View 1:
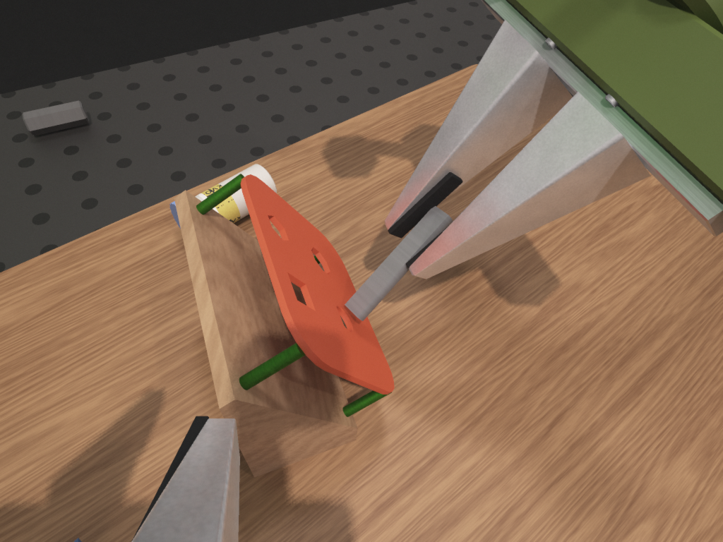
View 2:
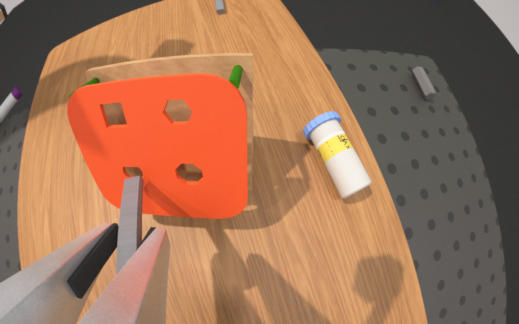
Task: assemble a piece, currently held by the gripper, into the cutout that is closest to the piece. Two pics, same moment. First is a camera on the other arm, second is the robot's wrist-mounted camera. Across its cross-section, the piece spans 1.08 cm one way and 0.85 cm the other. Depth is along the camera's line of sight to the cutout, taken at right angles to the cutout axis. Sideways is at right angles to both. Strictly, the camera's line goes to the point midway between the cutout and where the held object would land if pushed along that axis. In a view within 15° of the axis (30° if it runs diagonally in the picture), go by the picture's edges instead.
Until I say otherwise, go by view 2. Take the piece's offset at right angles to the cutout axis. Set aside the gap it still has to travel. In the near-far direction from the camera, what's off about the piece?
It's too far from the camera.
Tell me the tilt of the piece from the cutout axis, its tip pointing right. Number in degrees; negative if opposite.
-14
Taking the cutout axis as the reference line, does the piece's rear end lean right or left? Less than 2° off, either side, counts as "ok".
right
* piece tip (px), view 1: (353, 312)
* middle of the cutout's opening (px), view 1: (344, 318)
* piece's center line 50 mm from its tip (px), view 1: (430, 227)
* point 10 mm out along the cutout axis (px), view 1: (363, 307)
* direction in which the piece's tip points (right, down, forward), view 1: [-0.67, 0.74, 0.02]
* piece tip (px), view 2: (133, 181)
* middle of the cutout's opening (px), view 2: (132, 172)
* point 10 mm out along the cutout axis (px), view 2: (125, 185)
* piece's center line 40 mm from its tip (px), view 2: (129, 243)
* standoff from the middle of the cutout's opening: 4 mm
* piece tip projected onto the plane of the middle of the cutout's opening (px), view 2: (136, 176)
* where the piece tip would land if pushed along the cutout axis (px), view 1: (346, 317)
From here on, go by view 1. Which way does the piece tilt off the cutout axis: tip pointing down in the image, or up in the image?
down
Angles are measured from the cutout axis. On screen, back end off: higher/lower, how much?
Higher, 17°
